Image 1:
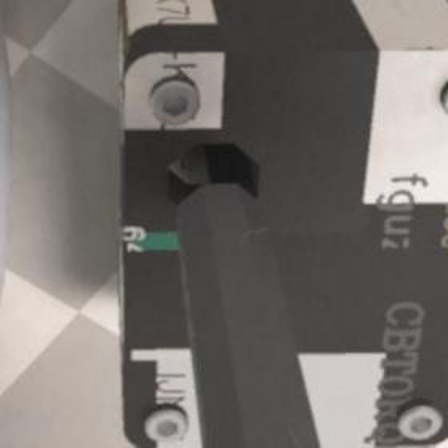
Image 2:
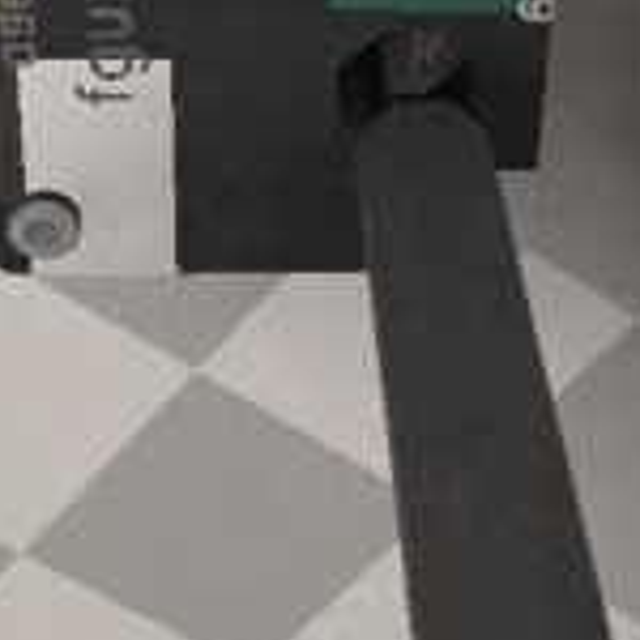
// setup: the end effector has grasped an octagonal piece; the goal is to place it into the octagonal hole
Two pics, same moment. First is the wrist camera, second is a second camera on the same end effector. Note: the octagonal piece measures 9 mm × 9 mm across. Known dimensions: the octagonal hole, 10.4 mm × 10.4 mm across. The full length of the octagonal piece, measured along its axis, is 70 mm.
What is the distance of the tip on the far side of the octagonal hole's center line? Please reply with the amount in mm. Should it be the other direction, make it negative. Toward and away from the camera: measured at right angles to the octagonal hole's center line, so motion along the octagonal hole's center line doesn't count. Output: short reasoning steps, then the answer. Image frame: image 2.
Image 2: tip at (421, 155), octagonal hole at (407, 92)
Image 1: tip at (218, 219), octagonal hole at (213, 182)
Let g be the gap along the axis, d the offset away from image 2's camera, and s the offset to the right in image 2
s ≈ 0.2 mm
In image 2 it looks 4.4 mm out along the axis: 0.57 g + 0.82 d = 4.4
In image 1 it looks 3.9 mm out along the axis: 0.58 g - 0.82 d = 3.9
Solving: g = 7.2 mm, d = 0.3 mm
Final answer: 0.3
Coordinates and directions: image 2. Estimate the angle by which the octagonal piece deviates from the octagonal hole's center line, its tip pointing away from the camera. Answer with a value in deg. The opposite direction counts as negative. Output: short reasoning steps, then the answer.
Tip at (421, 155)
30 mm back along its center line: (483, 498)
If it were straight, that would be at (483, 499)
The difference has a component of 0.9 px closer to the camera
At about 13.82 px/mm, that's 0.9 / 13.82 = 0.1 mm
Its rear end leans asin(0.1 / 30) = 0° that way
Final answer: 0
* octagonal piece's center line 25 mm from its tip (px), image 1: (250, 397)
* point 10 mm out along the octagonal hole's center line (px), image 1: (223, 237)
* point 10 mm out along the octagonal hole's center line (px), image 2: (422, 176)
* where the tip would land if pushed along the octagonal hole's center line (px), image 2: (410, 95)
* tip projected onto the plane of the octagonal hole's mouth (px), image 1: (211, 180)
